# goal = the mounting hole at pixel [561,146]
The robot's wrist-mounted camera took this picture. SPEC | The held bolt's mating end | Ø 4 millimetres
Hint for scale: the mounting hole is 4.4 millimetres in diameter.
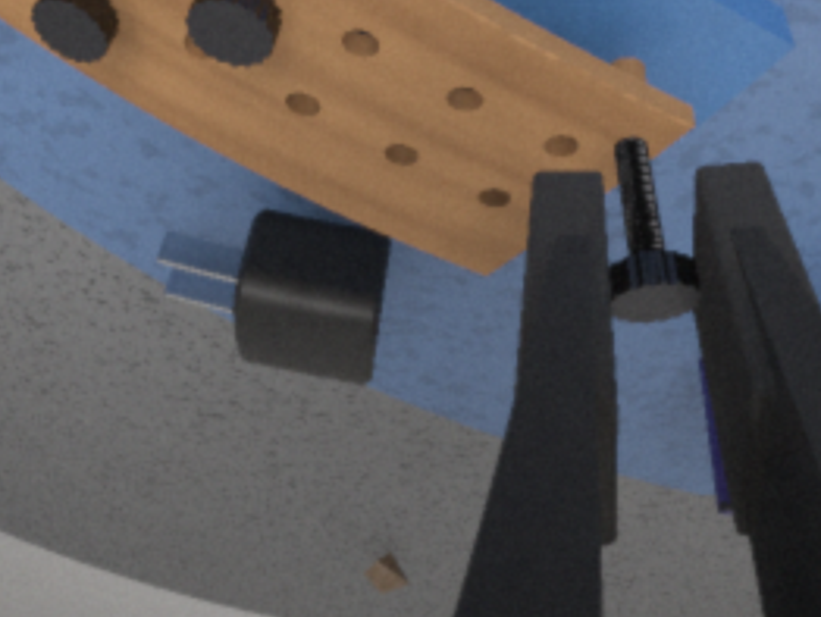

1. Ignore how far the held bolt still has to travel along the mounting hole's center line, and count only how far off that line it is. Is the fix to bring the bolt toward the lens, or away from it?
Away from the lens, 7.0 mm.

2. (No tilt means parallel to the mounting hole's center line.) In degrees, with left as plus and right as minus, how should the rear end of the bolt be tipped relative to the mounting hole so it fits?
+3°

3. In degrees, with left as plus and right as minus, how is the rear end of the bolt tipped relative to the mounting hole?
-3°

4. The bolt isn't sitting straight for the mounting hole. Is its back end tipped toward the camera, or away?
Away

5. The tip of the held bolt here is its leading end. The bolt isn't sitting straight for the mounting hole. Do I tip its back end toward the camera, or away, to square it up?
Toward
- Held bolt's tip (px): [630, 145]
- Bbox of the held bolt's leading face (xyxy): [612, 135, 648, 155]
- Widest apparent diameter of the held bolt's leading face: 35 px
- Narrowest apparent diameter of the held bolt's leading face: 19 px
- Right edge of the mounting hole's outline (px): [579, 145]
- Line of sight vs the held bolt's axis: 55°
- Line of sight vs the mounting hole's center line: 50°
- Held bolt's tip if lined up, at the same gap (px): [561, 185]
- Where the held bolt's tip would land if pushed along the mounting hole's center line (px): [626, 106]
